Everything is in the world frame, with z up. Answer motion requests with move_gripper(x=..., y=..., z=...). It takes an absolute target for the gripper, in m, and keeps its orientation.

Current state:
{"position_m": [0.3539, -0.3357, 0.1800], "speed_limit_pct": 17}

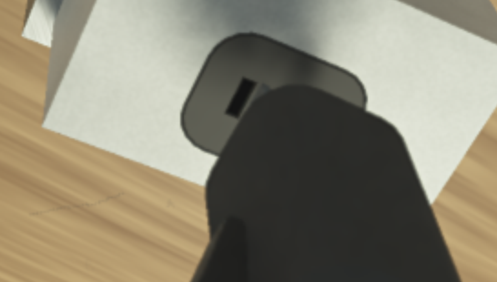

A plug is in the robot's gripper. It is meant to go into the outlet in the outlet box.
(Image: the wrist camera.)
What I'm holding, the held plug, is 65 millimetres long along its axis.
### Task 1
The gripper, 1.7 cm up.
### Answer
move_gripper(x=0.3539, y=-0.3357, z=0.1970)
